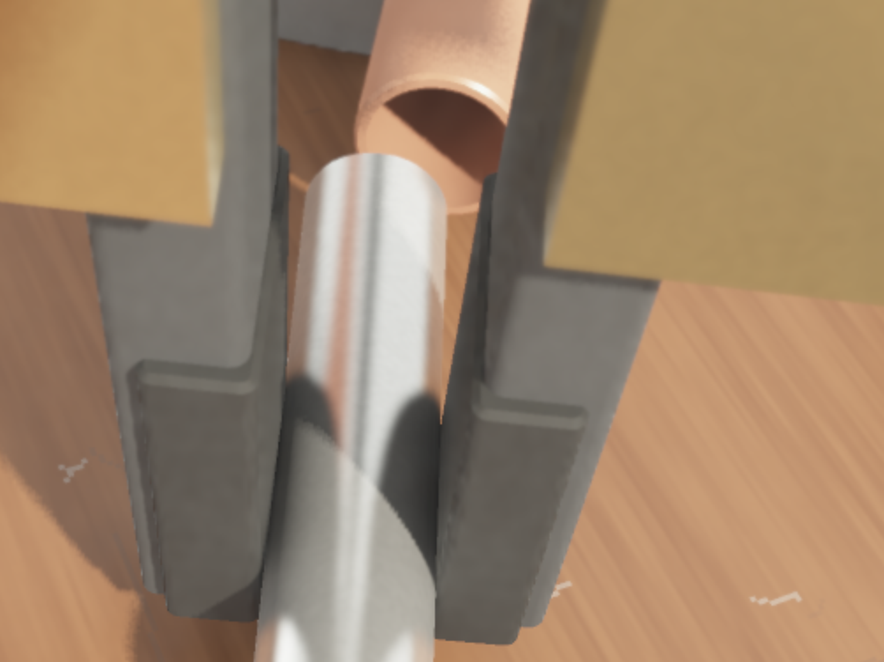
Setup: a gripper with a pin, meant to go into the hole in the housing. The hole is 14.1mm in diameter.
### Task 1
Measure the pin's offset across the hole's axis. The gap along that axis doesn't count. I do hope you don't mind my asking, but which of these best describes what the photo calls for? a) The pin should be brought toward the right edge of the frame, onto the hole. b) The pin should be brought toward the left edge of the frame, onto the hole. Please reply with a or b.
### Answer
a
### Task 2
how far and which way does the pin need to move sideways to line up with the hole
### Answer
4.9 mm right
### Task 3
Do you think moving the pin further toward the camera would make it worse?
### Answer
No
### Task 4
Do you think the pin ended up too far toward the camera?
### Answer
No
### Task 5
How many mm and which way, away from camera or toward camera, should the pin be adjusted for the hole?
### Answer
1.6 mm toward the camera.
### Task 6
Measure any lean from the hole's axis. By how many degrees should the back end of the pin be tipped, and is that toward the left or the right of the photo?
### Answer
6°, toward the left.
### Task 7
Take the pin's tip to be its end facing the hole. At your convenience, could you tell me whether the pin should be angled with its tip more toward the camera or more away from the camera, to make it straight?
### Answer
Toward
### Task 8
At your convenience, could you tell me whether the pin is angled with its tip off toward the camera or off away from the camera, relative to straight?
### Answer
Away
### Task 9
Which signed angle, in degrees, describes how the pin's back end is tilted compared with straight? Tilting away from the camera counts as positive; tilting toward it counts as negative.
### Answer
-2°
